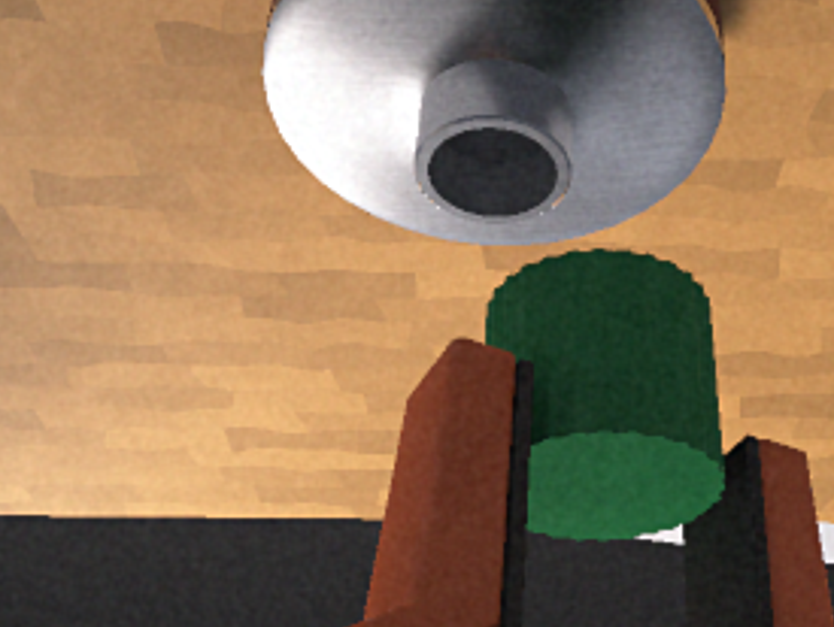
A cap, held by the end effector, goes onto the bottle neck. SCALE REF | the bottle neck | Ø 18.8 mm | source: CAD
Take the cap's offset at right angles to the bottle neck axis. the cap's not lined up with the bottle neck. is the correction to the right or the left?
to the left
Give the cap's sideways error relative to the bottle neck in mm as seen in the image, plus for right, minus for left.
+12 mm
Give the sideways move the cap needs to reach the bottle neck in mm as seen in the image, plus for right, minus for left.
-12 mm
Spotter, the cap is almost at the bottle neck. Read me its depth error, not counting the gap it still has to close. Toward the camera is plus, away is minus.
-1 mm
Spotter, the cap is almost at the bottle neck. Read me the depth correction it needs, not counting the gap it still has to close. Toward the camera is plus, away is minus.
+1 mm
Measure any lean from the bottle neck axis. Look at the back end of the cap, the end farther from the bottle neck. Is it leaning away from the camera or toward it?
Away
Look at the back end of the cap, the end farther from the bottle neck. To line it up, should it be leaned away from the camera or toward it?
Toward it
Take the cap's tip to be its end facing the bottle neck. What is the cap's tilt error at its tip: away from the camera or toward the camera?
The tip is off by 3° toward the camera.
